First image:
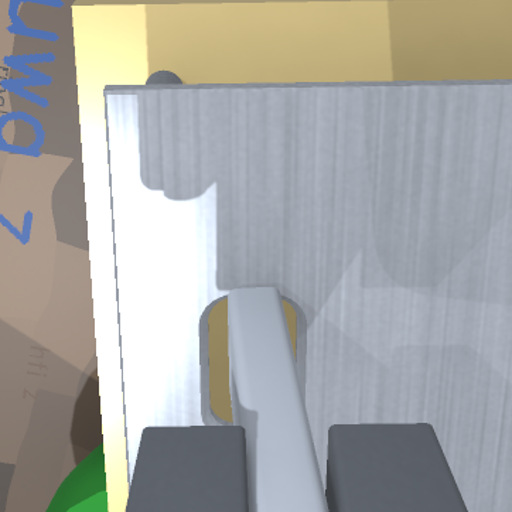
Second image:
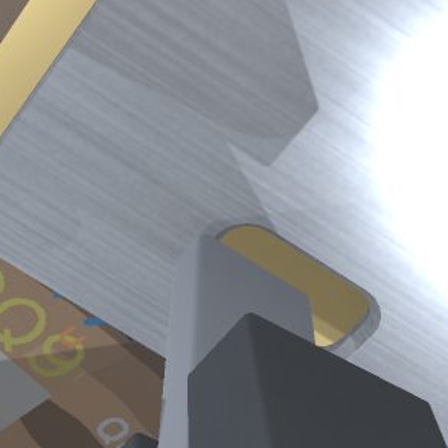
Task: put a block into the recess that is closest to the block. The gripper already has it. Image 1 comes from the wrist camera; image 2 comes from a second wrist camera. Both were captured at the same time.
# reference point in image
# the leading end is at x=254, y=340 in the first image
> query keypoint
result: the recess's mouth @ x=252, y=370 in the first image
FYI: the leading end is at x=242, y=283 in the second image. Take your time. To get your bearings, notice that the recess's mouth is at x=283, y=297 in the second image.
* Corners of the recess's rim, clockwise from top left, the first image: x=207, y=302, x=298, y=301, x=295, y=434, x=210, y=434
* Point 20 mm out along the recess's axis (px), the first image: x=261, y=500
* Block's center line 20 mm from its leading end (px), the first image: x=275, y=472
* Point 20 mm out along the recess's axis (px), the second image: x=287, y=443
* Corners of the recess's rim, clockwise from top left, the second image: x=241, y=221, x=383, y=311, x=323, y=369, x=185, y=283
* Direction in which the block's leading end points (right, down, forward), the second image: [0.07, -0.34, 0.94]
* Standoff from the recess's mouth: 2.1 mm
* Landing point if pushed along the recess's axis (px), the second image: x=242, y=270
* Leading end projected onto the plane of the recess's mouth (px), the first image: x=253, y=330
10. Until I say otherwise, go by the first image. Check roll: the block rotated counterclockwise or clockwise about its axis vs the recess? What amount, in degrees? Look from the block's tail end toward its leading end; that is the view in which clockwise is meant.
Counterclockwise, 0.6 degrees
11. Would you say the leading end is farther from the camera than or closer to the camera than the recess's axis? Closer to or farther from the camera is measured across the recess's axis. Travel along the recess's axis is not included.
Closer
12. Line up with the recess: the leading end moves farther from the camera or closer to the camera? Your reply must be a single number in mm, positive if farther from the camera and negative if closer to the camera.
5.7
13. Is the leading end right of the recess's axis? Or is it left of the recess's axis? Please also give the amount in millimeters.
Right, 0.4 mm
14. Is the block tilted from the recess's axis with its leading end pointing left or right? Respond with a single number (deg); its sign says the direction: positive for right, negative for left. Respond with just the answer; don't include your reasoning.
-3.0
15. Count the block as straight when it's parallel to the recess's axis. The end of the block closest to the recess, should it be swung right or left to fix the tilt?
It should be swung right.
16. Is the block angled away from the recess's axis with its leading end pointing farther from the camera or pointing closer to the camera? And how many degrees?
Closer, 1.0 degrees
